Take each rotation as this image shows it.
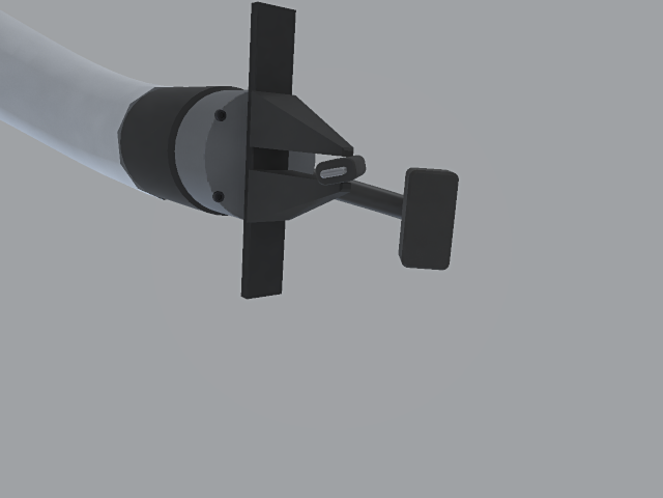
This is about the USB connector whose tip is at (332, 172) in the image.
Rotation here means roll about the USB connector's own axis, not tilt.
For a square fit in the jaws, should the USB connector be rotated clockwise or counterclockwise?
Clockwise
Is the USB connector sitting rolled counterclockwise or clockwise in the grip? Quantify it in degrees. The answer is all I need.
Counterclockwise, 13.7 degrees
